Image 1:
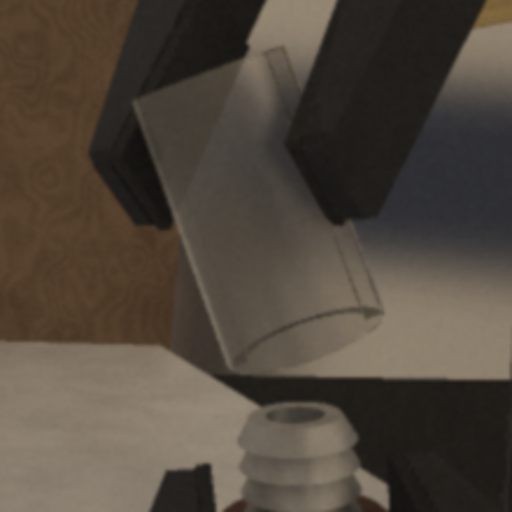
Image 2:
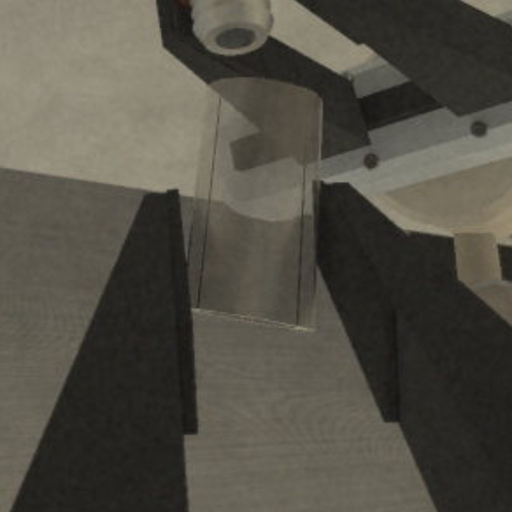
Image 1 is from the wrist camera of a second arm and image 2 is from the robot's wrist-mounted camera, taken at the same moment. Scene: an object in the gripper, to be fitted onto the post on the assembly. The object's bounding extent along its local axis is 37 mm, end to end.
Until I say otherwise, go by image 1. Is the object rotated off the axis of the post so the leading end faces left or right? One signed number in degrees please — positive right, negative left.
+16.0
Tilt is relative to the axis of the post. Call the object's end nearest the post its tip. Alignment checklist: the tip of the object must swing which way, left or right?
left
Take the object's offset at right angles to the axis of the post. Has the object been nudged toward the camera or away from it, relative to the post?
Toward it
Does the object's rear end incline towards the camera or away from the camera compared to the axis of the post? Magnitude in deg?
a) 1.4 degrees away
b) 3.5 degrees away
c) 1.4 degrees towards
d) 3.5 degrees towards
d
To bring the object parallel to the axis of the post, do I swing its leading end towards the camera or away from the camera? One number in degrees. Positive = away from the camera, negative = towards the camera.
-3.5
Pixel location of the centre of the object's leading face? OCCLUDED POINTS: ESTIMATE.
[306, 338]
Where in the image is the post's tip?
[295, 414]
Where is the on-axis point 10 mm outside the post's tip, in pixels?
[289, 338]
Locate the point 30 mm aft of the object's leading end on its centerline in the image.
[225, 120]
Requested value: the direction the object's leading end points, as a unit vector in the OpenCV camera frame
[0.34, 0.94, -0.07]
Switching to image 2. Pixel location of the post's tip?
[235, 38]
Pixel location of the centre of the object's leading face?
[264, 95]
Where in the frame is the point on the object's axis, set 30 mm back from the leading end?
[250, 273]
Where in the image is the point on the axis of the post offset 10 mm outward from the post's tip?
[242, 86]
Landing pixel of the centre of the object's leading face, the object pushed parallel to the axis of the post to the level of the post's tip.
[255, 45]
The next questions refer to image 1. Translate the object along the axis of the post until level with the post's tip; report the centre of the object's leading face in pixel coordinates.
[313, 424]
